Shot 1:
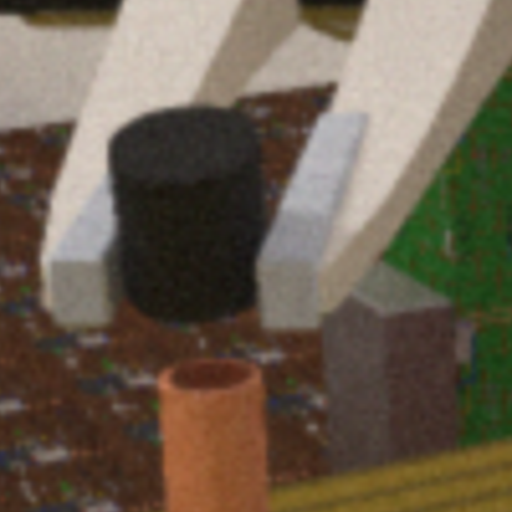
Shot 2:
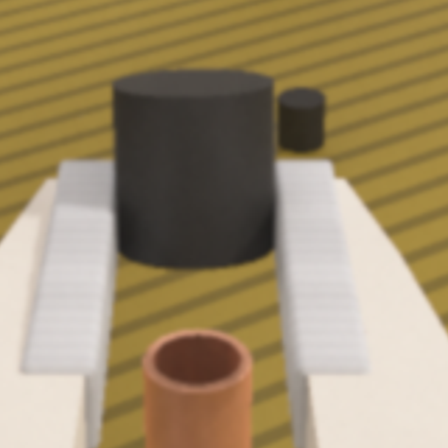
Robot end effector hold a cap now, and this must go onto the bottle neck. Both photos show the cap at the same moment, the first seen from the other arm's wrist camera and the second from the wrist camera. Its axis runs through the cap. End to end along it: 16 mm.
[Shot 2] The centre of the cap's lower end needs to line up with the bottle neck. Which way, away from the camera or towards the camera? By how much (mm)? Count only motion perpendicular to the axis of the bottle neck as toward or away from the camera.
towards, 2.9 mm
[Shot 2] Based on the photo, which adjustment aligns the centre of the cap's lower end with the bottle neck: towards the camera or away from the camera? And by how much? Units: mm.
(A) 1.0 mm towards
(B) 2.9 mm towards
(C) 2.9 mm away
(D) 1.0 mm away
B
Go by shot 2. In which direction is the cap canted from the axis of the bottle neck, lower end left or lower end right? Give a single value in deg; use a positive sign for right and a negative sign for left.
1
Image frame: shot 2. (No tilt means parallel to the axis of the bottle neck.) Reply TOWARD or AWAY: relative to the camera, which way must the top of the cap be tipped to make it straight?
TOWARD
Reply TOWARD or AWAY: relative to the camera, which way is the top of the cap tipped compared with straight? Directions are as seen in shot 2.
AWAY
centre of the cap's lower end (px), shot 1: (198, 283)
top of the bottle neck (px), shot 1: (210, 375)
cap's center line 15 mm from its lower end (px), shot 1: (184, 154)
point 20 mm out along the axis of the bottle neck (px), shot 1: (199, 187)
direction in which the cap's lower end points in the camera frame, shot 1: [0.10, 0.92, 0.37]
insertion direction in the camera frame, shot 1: [0.06, 0.99, 0.11]
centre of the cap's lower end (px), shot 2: (196, 249)
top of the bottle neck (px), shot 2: (197, 358)
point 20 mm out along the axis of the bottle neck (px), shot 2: (195, 179)
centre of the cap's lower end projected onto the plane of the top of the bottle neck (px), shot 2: (197, 342)
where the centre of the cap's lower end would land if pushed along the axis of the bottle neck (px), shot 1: (204, 385)
